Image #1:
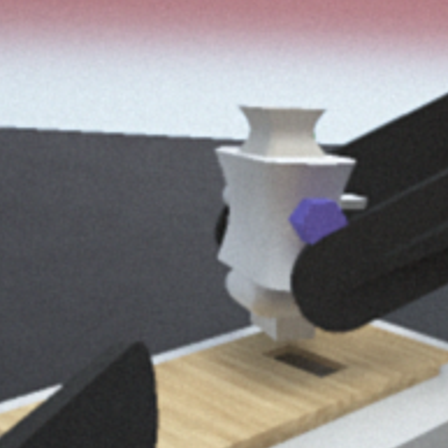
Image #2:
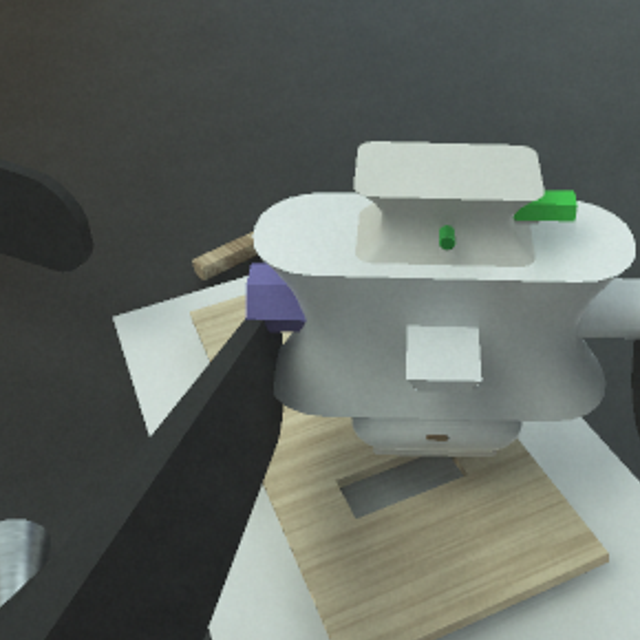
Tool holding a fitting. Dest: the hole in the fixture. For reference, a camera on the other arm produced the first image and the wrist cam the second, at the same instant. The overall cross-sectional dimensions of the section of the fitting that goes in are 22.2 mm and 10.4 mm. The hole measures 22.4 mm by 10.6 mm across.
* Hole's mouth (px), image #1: [305, 360]
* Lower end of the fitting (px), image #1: [282, 330]
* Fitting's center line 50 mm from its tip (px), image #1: [280, 130]
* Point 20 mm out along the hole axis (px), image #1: [305, 285]
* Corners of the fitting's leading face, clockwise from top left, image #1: [251, 322], [287, 320], [314, 338], [276, 341]
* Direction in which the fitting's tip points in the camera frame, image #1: [-0.03, 0.96, 0.29]
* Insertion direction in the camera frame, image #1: [-0.04, 0.92, 0.40]
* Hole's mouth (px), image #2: [401, 477]
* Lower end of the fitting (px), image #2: [434, 436]
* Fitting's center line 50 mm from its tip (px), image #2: [446, 202]
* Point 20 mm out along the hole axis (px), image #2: [390, 397]
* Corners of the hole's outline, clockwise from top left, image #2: [335, 480], [443, 439], [468, 474], [355, 519]
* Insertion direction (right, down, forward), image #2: [0.08, 0.78, 0.62]
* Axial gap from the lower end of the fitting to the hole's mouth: 0.0064 m
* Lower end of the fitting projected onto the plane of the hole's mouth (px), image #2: [436, 460]
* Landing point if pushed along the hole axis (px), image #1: [282, 353]
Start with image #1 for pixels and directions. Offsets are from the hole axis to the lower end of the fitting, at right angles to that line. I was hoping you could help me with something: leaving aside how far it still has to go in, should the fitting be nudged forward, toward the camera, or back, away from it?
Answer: forward
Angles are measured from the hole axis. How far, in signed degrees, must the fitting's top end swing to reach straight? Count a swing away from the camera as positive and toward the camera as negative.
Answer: -7°
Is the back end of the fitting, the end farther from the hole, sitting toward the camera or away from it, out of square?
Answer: Away from it
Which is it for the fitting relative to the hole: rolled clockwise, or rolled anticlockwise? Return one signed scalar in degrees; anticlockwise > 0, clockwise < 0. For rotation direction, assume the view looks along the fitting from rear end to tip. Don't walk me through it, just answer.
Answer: -25
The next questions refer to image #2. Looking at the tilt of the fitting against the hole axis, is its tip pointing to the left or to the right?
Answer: Left
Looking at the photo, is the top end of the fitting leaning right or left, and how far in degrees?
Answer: Right, 6°
